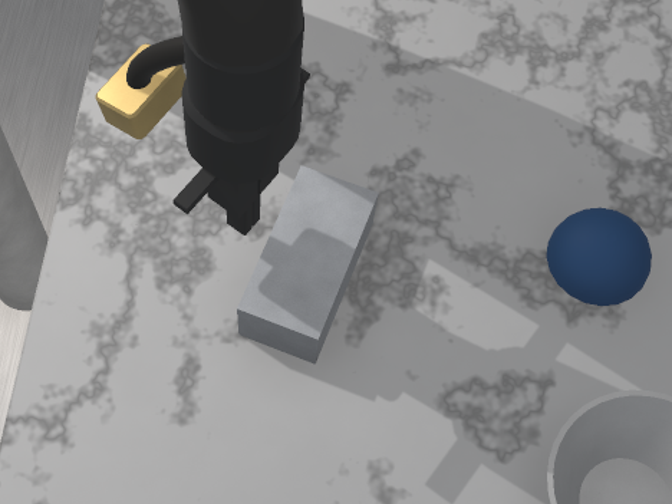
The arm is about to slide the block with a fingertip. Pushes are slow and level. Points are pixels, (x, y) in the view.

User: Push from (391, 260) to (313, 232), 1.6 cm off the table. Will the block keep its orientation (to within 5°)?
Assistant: No

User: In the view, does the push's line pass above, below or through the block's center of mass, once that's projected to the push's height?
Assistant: Above it

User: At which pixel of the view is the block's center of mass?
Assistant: (308, 264)

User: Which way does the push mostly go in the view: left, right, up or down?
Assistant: left
